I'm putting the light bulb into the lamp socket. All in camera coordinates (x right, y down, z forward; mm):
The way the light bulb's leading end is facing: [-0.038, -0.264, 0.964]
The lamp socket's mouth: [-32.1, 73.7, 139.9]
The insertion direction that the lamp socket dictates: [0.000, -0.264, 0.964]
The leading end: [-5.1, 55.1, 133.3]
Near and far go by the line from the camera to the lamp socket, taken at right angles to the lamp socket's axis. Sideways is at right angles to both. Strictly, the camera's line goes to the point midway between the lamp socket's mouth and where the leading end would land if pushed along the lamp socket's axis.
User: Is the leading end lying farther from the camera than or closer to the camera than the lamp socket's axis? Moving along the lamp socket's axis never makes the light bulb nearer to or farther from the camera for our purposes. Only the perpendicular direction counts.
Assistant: Closer
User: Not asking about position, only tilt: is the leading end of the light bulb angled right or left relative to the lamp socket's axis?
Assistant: Left
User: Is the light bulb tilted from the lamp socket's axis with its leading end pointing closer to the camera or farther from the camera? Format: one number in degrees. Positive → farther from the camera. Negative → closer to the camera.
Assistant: 0
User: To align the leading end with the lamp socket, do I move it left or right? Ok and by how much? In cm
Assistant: Left, 2.29 cm
